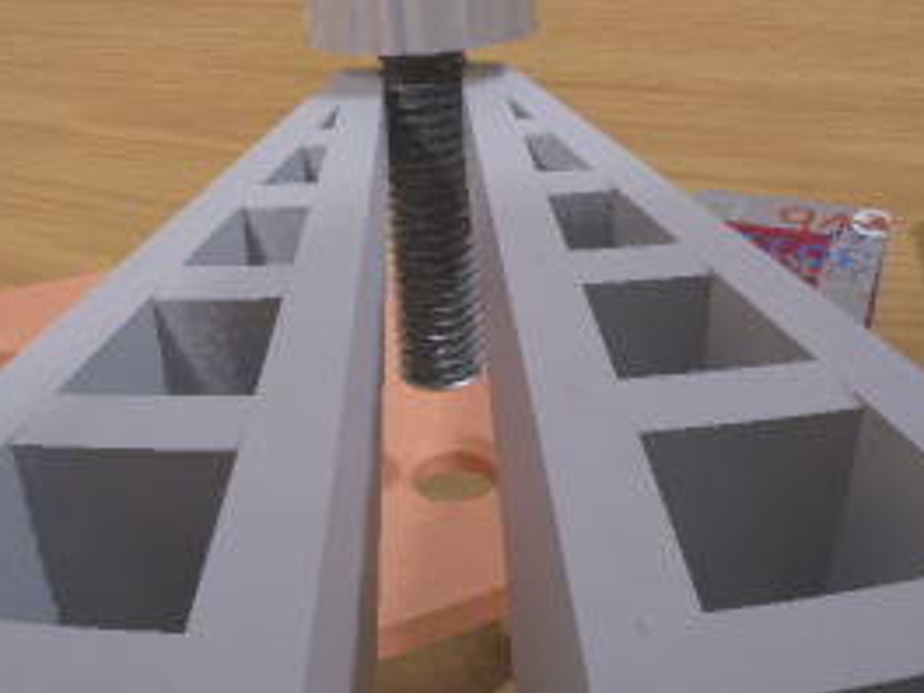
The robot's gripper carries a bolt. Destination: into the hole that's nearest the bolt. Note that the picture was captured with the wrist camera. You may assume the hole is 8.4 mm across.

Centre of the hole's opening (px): (454, 466)
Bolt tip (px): (441, 373)
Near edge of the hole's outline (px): (455, 493)
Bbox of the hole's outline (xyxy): [411, 441, 498, 493]
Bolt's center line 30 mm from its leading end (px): (422, 44)
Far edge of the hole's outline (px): (454, 441)
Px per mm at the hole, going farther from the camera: 6.1
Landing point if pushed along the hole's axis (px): (444, 475)

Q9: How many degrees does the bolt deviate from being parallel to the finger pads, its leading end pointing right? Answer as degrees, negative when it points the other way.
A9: 0.8

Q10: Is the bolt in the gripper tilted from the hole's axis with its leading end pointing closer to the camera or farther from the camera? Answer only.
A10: Closer

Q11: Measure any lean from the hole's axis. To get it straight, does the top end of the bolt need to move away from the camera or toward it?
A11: Toward

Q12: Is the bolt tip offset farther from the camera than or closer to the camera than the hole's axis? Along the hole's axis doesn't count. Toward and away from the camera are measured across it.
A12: Closer

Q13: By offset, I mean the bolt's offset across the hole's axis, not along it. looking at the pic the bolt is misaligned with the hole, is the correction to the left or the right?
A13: to the right

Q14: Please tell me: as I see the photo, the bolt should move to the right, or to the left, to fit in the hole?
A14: To the right
